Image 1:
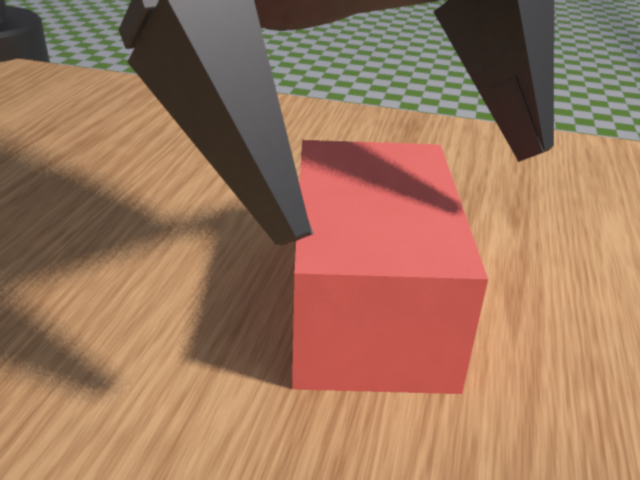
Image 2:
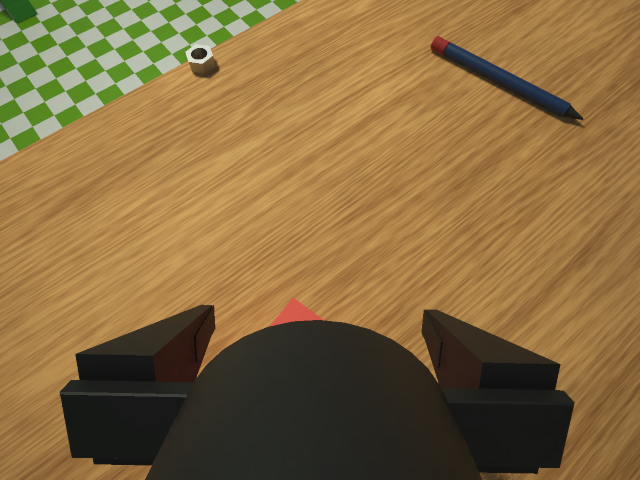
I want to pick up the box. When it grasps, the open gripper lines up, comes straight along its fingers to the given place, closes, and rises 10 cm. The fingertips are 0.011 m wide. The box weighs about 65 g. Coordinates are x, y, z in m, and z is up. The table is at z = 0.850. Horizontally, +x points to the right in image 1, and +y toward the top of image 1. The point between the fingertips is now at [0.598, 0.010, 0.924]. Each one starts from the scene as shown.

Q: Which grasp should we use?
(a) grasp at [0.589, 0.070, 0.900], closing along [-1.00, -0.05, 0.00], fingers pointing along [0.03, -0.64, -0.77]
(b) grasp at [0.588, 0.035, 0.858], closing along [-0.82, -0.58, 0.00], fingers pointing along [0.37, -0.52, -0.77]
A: (a)

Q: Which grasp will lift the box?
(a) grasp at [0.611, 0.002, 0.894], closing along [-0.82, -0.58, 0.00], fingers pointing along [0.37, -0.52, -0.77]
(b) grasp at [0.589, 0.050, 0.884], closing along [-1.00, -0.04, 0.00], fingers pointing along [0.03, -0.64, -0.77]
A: (b)

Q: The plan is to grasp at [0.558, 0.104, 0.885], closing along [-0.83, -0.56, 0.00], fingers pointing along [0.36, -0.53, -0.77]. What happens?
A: The fingers miss it, and close on air.
